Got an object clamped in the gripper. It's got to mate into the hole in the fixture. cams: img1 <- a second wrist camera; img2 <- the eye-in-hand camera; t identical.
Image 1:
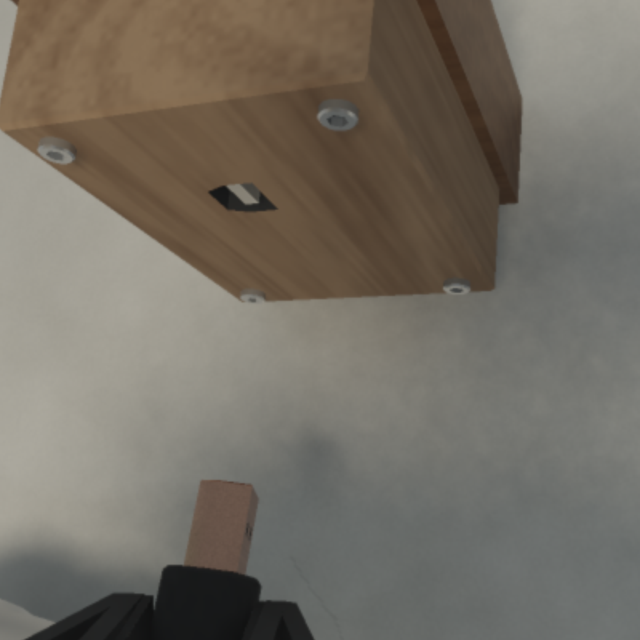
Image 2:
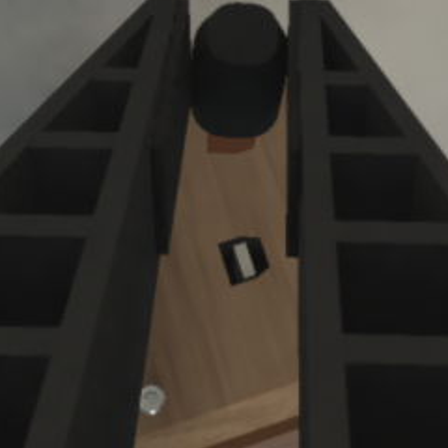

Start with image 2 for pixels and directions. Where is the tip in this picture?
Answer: x=231, y=130
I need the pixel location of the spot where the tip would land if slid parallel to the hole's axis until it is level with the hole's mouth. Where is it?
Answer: x=232, y=237
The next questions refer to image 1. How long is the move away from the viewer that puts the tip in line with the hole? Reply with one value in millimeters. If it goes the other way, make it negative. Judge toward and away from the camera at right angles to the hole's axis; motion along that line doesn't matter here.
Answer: -3.5
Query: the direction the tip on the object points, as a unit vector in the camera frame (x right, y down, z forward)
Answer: [0.13, -0.94, 0.31]
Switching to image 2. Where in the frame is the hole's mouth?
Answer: x=244, y=258
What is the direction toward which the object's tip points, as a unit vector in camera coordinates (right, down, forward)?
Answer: [-0.07, 0.53, 0.84]
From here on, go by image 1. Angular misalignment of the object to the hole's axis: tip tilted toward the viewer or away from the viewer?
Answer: Away
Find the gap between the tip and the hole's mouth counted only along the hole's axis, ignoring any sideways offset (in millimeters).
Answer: 41.2
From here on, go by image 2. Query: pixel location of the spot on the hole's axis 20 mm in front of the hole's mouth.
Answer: x=245, y=212
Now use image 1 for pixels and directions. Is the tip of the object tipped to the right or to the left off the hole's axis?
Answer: Right
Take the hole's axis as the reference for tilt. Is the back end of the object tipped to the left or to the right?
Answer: left
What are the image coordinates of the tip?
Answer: x=230, y=487
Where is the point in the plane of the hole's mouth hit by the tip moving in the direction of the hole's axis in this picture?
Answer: x=261, y=211
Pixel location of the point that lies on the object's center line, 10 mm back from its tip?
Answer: x=216, y=559
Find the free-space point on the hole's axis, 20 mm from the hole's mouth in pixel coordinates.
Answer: x=225, y=331
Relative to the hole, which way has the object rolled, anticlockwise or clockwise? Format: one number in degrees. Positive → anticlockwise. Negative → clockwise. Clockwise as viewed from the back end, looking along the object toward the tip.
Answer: -20
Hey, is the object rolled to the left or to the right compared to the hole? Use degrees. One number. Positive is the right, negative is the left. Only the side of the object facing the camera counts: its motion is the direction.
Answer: 20
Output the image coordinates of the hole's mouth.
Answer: x=241, y=198
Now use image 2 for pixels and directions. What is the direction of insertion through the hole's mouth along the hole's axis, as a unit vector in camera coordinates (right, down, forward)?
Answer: [-0.02, 0.62, 0.79]
